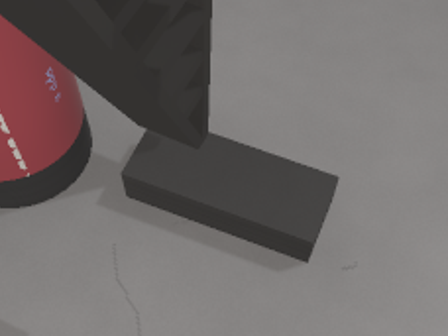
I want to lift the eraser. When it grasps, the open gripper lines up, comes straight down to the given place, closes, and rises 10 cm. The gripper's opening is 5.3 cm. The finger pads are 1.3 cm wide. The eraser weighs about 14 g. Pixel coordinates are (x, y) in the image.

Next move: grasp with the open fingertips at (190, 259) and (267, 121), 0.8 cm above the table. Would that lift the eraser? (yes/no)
yes
